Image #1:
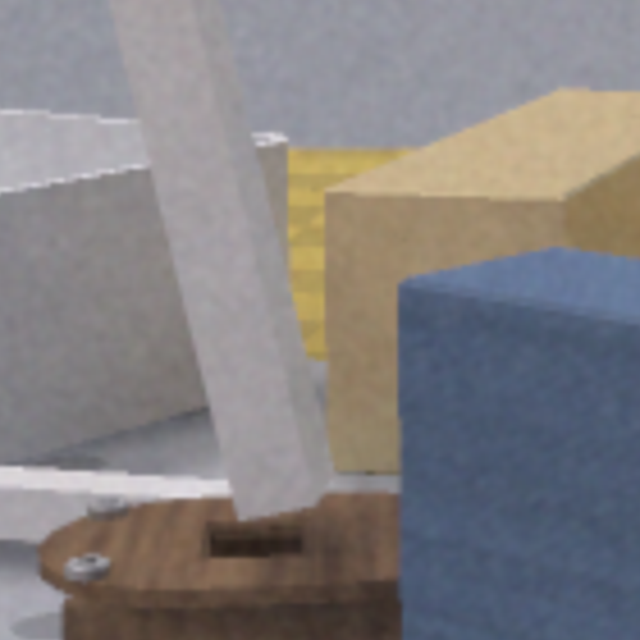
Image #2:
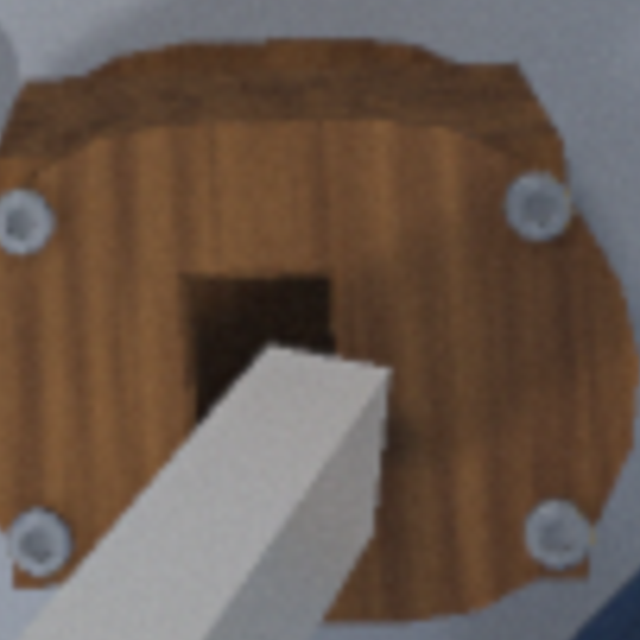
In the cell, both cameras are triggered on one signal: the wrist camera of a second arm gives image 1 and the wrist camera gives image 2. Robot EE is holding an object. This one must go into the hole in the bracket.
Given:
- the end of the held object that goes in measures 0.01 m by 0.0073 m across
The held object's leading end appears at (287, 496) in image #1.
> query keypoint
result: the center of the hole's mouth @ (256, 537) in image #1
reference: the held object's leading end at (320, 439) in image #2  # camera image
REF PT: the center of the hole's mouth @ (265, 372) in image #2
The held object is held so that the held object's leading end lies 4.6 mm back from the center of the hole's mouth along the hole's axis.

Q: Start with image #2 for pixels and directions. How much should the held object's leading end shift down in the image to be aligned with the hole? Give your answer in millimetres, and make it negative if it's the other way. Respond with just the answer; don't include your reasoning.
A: -3
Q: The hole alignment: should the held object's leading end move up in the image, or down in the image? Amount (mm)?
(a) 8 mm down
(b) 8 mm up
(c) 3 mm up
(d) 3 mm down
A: c
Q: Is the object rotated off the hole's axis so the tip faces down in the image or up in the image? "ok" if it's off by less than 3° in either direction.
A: ok
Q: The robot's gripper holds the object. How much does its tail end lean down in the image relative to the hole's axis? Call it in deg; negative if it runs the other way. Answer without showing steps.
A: 1
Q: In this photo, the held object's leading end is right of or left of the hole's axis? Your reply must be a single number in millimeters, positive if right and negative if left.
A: 3
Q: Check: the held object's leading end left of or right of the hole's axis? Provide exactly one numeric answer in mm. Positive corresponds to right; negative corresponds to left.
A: 3
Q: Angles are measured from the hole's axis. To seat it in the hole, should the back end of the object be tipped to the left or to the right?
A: right
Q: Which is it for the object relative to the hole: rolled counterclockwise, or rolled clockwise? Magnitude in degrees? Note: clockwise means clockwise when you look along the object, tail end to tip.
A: clockwise, 9°
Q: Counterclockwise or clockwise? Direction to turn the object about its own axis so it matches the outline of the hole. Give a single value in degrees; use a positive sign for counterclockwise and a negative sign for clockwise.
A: 9
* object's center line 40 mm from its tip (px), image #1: (184, 76)
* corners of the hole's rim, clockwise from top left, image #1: (212, 522), (304, 519), (301, 553), (205, 557)
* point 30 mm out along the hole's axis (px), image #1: (250, 218)
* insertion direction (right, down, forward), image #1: [0.00, 1.00, 0.07]
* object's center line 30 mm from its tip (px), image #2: (206, 598)
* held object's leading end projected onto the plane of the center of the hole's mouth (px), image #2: (318, 419)
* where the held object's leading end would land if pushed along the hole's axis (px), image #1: (288, 545)
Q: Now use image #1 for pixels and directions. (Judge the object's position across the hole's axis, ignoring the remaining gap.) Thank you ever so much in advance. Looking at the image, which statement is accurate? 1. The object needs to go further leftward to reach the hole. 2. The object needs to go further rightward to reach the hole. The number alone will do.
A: 1
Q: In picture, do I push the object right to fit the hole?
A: No
